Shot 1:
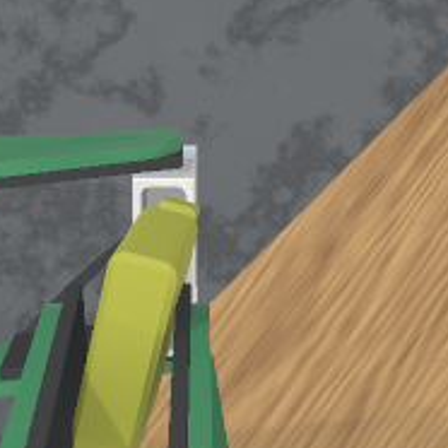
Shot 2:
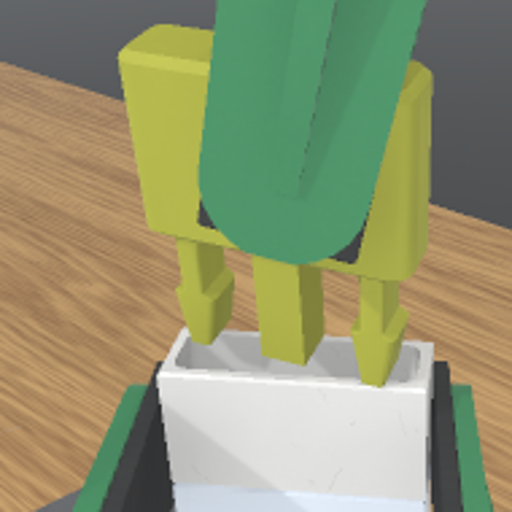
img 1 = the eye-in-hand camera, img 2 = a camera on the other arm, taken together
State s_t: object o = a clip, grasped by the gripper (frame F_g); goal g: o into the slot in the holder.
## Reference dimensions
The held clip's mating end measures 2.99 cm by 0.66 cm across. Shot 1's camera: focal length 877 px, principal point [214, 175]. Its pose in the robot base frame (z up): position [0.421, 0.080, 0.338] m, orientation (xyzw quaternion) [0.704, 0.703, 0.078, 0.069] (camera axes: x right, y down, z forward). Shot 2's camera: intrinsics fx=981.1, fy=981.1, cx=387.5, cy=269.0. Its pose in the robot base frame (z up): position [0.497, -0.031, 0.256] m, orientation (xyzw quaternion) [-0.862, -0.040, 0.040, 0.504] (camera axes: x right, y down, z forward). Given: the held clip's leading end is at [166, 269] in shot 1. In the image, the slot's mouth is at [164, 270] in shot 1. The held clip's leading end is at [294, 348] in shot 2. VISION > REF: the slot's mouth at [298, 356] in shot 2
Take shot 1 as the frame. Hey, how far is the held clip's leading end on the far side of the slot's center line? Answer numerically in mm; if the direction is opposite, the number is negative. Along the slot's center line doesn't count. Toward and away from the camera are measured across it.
-1

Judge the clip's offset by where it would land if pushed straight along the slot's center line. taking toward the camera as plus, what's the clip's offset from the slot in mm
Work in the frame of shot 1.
+1 mm
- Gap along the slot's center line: 1 mm

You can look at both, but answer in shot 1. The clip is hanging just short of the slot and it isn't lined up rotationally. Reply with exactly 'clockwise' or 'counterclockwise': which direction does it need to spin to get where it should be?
counterclockwise

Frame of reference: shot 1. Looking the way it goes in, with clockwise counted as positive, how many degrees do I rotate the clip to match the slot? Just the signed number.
-13

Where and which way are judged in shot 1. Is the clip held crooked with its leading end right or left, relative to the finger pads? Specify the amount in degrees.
Right, 7°
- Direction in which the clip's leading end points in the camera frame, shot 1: [0.11, -0.24, 0.96]

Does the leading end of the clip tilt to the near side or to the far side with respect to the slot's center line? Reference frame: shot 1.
Near side

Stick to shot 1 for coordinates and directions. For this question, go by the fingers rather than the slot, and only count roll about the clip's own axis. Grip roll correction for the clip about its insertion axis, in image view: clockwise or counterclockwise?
counterclockwise

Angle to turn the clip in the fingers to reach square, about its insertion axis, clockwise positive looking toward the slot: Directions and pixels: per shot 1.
-13°
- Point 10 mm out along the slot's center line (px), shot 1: [161, 289]
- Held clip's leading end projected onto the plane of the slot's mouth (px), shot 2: [294, 354]

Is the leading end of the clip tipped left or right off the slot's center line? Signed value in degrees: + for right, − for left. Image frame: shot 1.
+7

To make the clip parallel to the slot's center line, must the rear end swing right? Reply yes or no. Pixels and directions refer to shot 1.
Yes
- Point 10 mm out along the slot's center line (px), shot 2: [294, 290]
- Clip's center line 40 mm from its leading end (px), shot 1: [119, 369]
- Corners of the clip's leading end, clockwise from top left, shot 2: [213, 311], [400, 355], [382, 388], [189, 341]
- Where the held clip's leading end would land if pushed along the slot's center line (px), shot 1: [166, 267]

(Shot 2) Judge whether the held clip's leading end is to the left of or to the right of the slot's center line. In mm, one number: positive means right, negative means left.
0

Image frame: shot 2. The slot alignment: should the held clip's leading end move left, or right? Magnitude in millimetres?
0 mm
